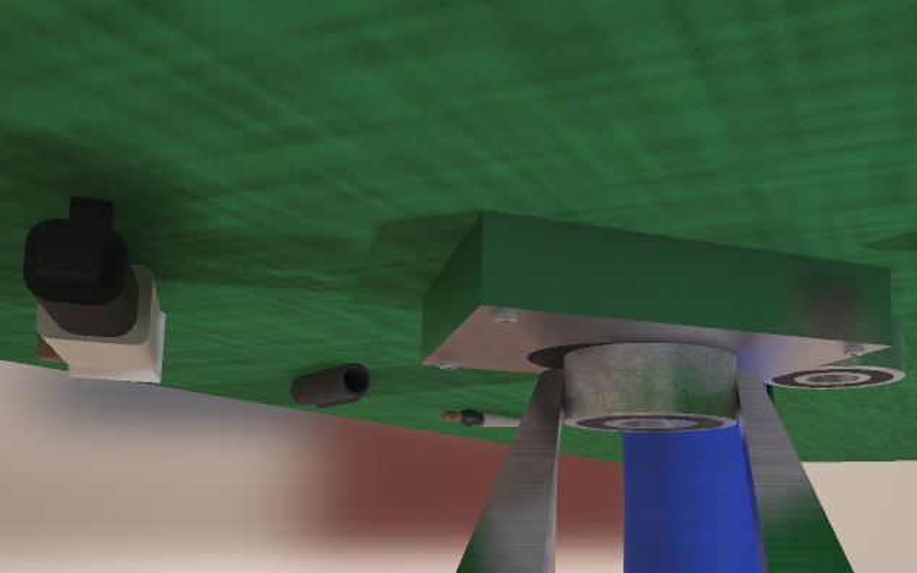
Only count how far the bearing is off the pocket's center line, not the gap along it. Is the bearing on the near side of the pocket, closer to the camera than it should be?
Yes
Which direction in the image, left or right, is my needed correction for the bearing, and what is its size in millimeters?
Left, 8.2 mm
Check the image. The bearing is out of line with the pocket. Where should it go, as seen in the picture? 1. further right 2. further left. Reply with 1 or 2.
2
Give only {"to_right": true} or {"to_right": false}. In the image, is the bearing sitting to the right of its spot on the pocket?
{"to_right": true}
